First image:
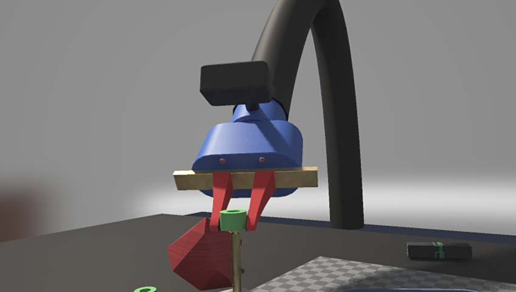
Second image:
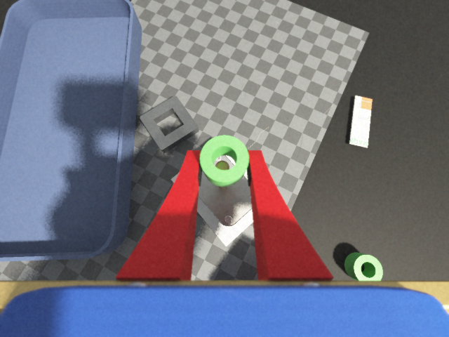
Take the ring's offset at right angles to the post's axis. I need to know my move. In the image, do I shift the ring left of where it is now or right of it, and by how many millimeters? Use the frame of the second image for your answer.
Left of it, 1.1 mm
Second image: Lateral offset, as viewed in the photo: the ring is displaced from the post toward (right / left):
Right
